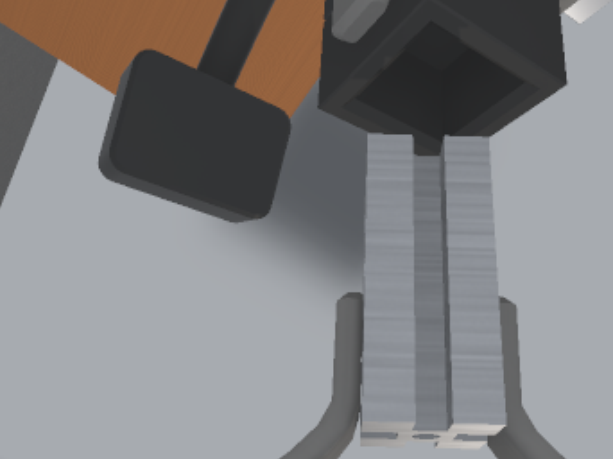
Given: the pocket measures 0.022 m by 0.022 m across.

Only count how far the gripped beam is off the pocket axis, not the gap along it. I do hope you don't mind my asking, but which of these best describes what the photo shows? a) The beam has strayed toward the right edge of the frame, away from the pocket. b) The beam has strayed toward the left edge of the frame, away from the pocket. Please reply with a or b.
b
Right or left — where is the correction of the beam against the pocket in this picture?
Right
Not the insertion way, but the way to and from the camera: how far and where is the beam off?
2.9 mm too far from the camera
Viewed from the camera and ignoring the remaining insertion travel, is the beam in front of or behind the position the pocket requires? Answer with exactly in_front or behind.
behind
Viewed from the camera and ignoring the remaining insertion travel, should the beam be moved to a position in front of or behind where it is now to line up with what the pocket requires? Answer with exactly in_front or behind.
in_front
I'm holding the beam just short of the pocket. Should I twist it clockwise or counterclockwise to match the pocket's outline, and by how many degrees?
Clockwise, 34 degrees.
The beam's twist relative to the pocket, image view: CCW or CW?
CCW
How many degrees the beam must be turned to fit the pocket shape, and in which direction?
34° clockwise
